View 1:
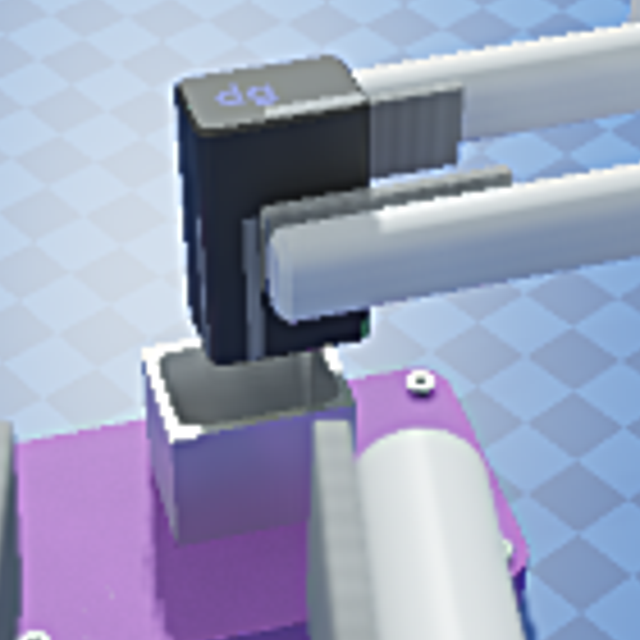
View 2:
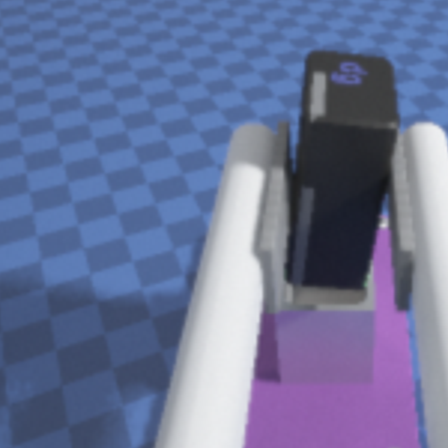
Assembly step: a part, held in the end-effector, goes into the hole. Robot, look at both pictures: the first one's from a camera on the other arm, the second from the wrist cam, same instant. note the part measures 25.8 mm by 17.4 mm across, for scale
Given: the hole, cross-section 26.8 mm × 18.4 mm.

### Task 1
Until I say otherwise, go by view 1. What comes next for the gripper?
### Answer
Swing the part's tail end 7.2° nearer to the camera, pivoting on its tip. Move the part 5 mm to the left and 1 mm nearer to the camera. Then push it straight in.
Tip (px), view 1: (278, 326)
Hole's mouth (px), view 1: (247, 376)
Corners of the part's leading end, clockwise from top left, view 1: (191, 312), (339, 286), (367, 340), (215, 368)
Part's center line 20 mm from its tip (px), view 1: (275, 216)
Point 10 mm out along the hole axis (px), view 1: (246, 329)
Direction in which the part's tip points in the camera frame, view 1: [0.05, 0.77, 0.64]
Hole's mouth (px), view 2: (326, 261)
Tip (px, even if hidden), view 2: (326, 246)
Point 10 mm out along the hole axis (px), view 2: (325, 228)
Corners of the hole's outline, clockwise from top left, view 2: (290, 223), (364, 223), (367, 304), (282, 304)
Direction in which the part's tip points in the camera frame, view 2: [-0.14, 0.81, 0.57]
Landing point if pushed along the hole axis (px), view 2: (326, 277)
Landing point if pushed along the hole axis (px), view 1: (278, 369)
